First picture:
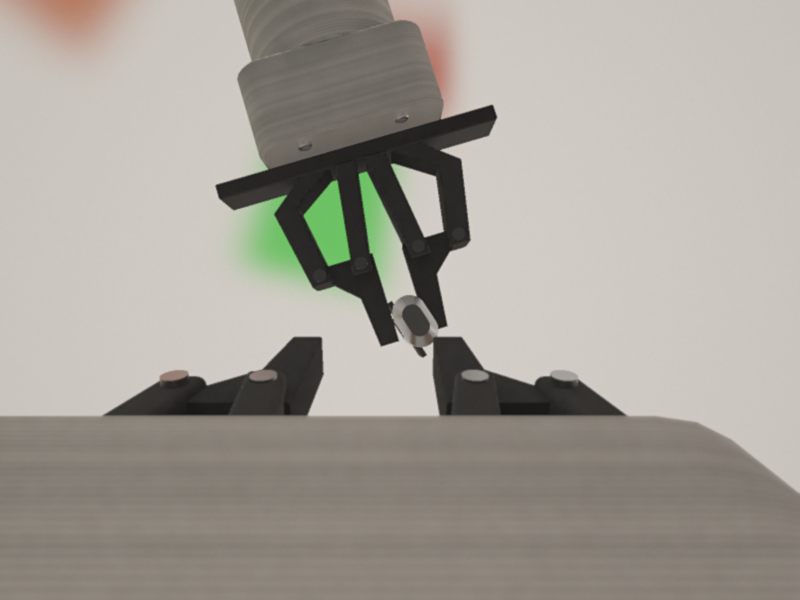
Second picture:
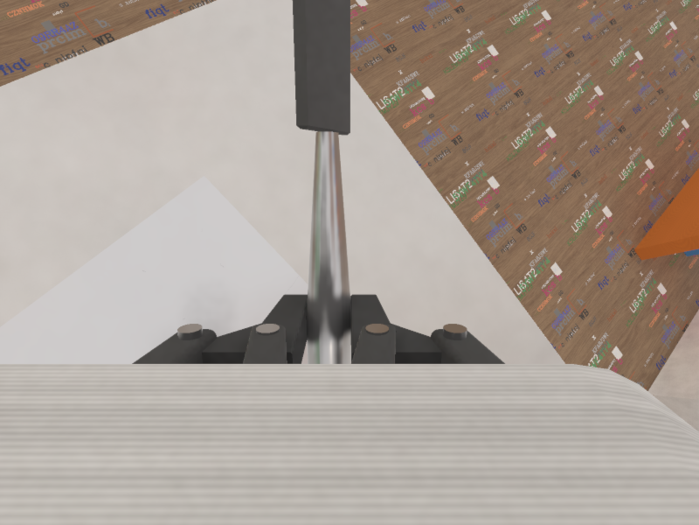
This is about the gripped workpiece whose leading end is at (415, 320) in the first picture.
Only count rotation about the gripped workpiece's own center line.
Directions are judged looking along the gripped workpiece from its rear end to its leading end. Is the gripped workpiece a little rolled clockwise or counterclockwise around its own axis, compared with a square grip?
clockwise

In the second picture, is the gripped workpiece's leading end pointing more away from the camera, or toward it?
away

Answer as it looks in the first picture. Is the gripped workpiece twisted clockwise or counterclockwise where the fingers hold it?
counterclockwise
